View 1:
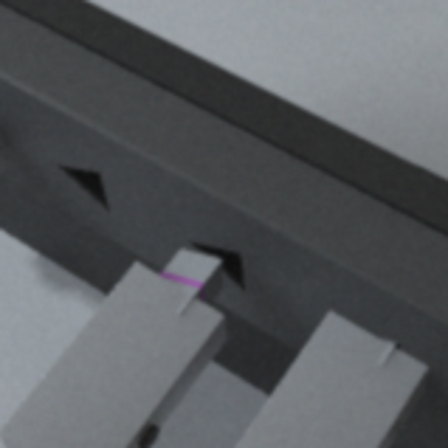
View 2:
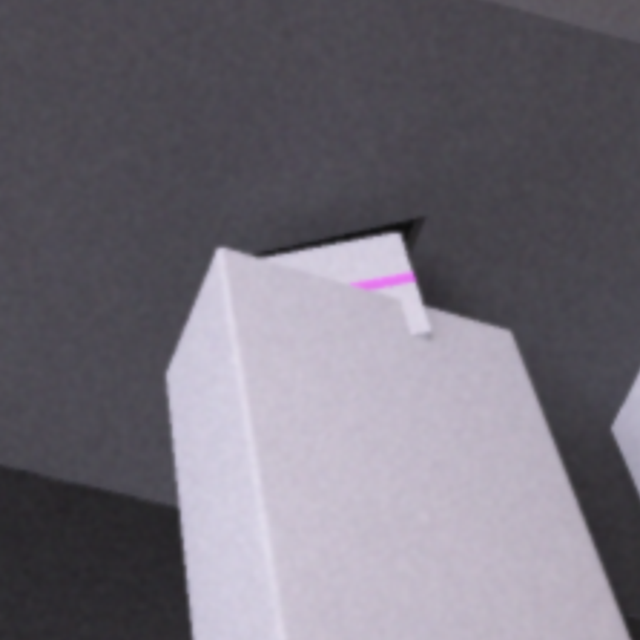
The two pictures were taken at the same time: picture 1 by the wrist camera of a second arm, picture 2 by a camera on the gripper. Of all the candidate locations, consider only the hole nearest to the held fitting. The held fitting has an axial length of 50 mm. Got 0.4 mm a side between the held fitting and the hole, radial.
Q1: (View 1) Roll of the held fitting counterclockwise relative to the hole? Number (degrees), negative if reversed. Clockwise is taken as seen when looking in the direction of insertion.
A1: -2
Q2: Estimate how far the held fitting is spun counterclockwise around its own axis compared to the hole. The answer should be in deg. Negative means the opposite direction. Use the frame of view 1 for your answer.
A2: -2
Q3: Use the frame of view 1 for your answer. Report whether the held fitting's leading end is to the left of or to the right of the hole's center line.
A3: Left
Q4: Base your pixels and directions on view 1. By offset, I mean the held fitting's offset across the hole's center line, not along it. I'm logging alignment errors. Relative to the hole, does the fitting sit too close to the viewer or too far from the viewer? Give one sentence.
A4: It sits too close to the viewer.
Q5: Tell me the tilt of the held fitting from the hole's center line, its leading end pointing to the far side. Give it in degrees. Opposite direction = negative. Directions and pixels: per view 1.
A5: 0
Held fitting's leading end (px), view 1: (208, 265)
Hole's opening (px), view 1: (224, 262)
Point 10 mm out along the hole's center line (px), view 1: (179, 321)
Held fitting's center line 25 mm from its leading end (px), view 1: (87, 422)
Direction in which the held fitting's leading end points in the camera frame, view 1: [0.57, -0.68, 0.46]
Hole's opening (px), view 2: (328, 294)
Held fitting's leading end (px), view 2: (322, 287)
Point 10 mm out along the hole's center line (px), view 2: (356, 408)
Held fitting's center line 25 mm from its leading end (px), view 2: (404, 628)
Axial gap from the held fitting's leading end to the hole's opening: 2 mm
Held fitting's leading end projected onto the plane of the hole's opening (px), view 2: (317, 267)
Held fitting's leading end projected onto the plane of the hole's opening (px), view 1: (217, 253)
